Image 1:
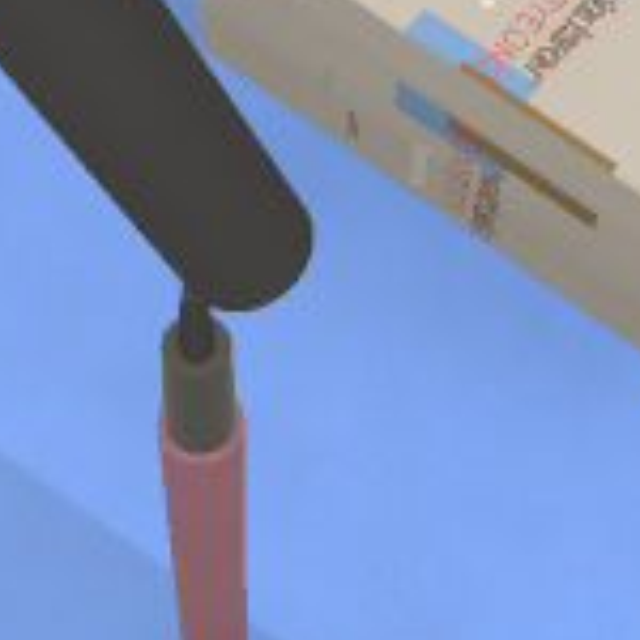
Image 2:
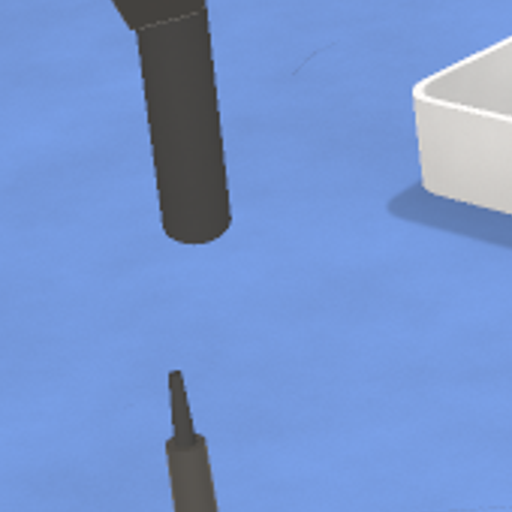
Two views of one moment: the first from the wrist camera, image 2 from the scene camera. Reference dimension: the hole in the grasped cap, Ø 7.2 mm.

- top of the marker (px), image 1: (193, 289)
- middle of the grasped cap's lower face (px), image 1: (247, 249)
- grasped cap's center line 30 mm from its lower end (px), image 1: (74, 22)
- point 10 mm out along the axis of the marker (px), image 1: (191, 230)
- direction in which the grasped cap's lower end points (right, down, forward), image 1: [0.12, 0.25, 0.96]
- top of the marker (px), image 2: (174, 373)
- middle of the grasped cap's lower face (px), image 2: (196, 222)
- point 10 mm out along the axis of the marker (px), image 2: (164, 308)
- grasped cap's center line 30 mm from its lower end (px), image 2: (175, 51)
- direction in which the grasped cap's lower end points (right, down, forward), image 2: [0.08, 0.70, 0.71]
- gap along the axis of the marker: 19.8 mm
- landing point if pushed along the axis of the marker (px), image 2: (216, 353)
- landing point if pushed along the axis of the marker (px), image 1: (247, 366)

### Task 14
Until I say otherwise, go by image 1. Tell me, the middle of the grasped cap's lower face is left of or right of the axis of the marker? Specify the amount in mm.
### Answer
right, 3.9 mm

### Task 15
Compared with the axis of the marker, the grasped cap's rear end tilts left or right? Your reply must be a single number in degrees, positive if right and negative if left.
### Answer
-19

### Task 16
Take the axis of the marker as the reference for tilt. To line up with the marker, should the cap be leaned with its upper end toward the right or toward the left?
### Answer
Its upper end should be leaned toward the right.

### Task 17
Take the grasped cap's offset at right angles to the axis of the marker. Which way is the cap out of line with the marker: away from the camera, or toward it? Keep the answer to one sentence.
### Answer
It is out of line toward the camera.

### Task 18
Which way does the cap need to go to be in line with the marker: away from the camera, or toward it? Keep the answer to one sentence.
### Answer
It needs to go away from the camera.
